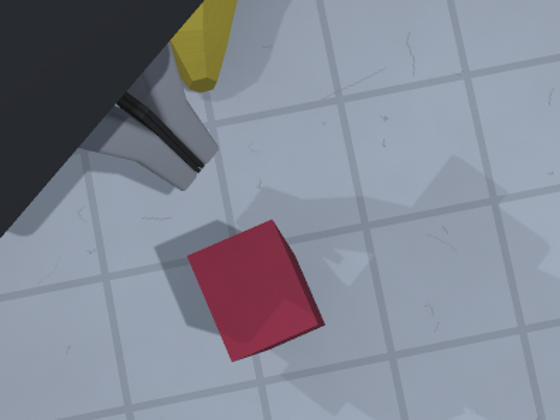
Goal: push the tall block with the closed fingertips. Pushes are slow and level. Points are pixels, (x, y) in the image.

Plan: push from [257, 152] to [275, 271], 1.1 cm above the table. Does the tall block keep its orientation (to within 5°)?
Yes
